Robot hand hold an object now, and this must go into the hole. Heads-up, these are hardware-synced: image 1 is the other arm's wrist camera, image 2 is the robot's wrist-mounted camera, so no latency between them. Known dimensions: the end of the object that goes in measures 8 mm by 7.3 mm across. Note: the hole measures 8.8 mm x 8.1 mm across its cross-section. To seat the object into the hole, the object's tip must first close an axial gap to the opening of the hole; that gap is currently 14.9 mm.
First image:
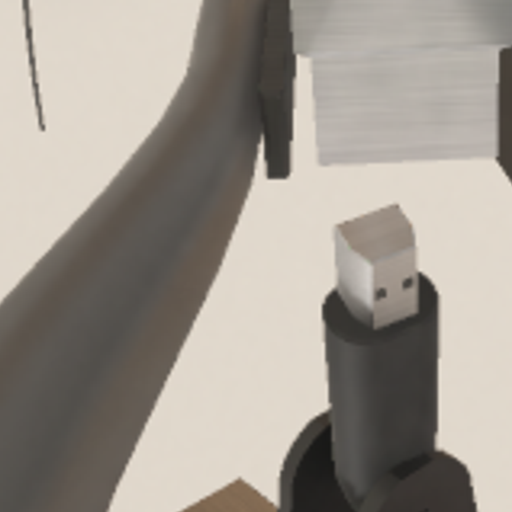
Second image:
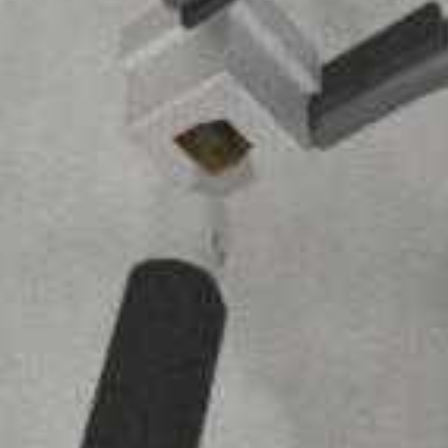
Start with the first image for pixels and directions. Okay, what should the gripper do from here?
Tilt the object's rear end 10 deg to the near side, pivoting on its tip. Roll it 24 deg counterclockwise, as seen from its rear end. Move the object 3.1 mm right and 0.6 mm to the far side. Then slide it straight in.
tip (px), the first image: [379, 233]
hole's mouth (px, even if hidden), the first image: [403, 118]
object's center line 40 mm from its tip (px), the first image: [384, 434]
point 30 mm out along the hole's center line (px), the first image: [409, 329]
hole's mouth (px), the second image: [215, 145]
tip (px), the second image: [198, 211]
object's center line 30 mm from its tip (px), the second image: [144, 429]
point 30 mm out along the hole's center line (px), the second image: [205, 324]
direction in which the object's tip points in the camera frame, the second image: [0.26, -0.77, 0.58]
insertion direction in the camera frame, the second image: [0.13, -0.71, 0.69]
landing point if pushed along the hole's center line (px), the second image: [204, 129]
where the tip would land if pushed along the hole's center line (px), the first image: [374, 122]
